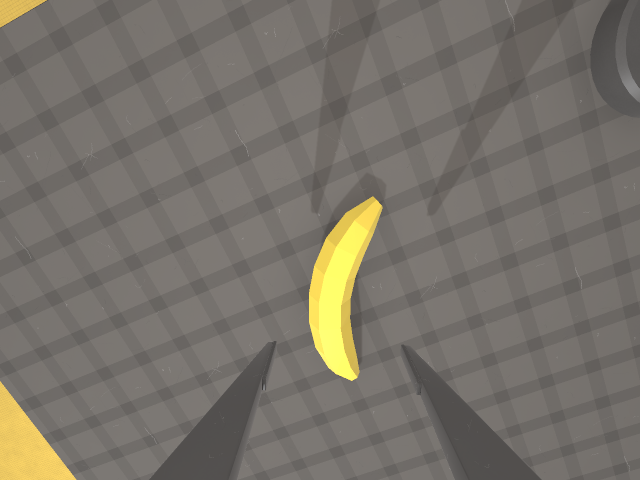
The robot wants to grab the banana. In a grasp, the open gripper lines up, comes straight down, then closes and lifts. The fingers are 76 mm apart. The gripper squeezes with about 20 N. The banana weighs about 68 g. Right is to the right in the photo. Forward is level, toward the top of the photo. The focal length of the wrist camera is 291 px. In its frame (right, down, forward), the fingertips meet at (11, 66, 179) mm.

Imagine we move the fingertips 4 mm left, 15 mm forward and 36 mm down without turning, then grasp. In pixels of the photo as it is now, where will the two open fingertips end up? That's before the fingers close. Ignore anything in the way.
(278, 298) and (382, 301)

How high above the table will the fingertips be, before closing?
18 mm

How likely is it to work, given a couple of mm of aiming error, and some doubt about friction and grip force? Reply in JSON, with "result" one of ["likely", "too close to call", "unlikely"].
{"result": "too close to call"}

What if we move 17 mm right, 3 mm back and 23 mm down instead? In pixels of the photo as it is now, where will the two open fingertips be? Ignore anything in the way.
(307, 330) and (417, 333)

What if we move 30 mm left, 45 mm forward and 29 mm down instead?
(237, 261) and (349, 263)

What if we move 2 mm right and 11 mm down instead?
(282, 336) and (399, 339)

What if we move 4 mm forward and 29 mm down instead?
(282, 317) and (390, 320)

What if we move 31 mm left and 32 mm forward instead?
(224, 298) and (351, 301)

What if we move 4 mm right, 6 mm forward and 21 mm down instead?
(287, 320) and (399, 323)

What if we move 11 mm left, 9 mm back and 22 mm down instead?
(267, 339) and (376, 342)
